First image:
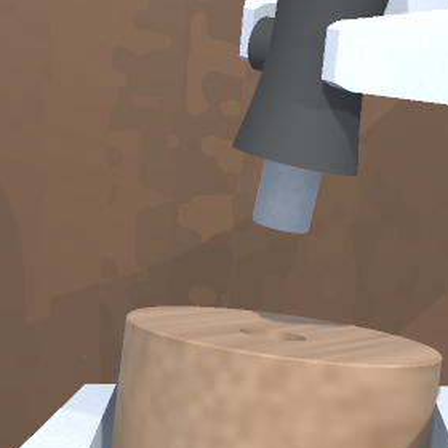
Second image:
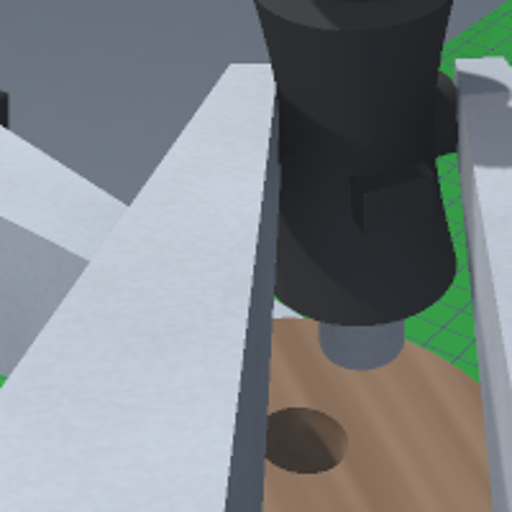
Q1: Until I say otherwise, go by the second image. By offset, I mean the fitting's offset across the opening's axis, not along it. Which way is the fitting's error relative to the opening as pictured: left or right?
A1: Right

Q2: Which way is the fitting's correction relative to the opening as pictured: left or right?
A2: Left

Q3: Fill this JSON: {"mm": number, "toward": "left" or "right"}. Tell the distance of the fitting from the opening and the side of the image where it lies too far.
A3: {"mm": 5, "toward": "right"}

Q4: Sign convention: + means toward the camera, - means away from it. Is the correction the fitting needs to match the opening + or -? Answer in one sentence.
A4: The correction is -.

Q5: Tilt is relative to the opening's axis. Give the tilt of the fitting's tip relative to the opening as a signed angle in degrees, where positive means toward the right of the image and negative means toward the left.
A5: +8°

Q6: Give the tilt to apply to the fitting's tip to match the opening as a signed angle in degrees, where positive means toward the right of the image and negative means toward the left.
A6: -8°

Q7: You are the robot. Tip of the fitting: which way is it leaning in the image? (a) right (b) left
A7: a
